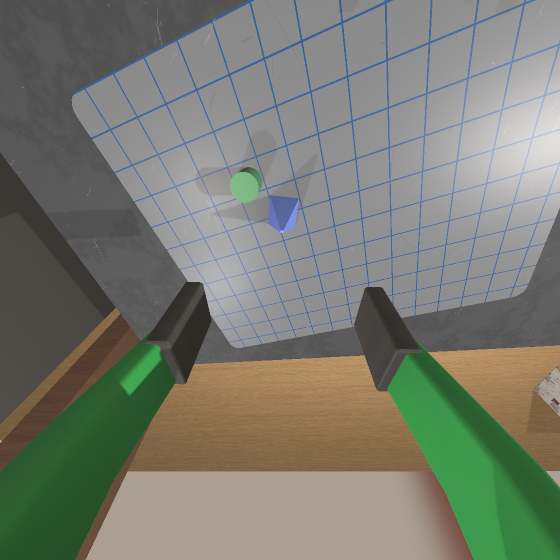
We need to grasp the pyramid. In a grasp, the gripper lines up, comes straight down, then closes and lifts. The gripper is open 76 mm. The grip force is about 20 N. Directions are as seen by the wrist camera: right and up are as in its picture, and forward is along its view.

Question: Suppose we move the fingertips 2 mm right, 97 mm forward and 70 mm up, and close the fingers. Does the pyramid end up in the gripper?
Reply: Yes.

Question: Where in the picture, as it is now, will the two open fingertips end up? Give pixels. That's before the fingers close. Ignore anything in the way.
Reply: (244, 219) and (323, 221)
